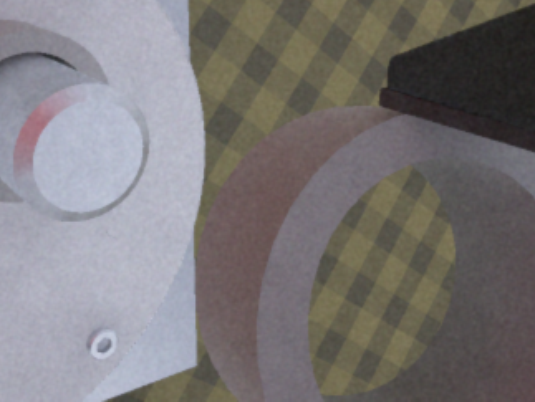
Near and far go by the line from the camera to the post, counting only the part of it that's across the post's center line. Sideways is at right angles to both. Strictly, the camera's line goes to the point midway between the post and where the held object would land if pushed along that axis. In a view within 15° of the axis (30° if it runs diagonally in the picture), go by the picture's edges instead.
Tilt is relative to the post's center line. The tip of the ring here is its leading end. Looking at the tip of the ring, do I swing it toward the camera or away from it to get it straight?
Toward
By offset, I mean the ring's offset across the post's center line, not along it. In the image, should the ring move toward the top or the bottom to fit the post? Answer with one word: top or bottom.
bottom
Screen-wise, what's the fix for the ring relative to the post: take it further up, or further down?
Take it further down on the screen.
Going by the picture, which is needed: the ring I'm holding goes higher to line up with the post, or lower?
lower
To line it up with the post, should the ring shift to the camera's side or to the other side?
the camera's side
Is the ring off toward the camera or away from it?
away
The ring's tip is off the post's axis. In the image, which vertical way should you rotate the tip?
Up
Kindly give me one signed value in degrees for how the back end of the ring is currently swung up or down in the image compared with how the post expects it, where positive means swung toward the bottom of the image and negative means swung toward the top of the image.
-2°
